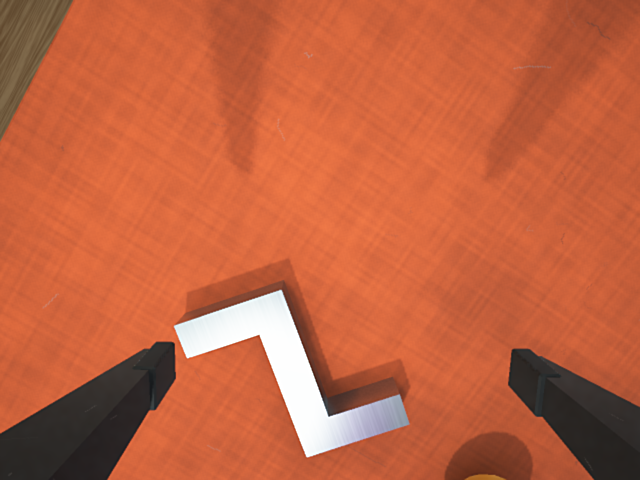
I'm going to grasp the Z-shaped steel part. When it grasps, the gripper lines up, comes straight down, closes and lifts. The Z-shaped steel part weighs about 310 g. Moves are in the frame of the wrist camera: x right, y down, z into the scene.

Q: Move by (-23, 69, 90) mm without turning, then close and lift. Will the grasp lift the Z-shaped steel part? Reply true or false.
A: false
